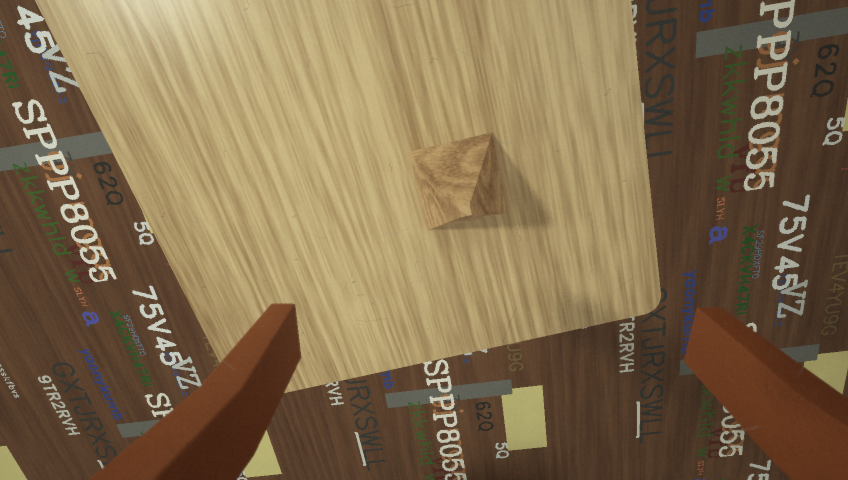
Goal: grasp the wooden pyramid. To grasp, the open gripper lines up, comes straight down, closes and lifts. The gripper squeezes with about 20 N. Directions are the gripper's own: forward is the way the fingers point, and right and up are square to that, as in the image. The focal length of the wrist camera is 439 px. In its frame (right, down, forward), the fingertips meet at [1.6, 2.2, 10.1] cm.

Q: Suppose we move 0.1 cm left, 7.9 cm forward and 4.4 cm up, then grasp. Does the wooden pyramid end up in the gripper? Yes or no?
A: No

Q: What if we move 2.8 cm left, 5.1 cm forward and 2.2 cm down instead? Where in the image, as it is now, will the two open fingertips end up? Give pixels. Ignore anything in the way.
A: [269, 308] and [520, 310]

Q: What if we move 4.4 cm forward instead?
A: [337, 259] and [615, 261]
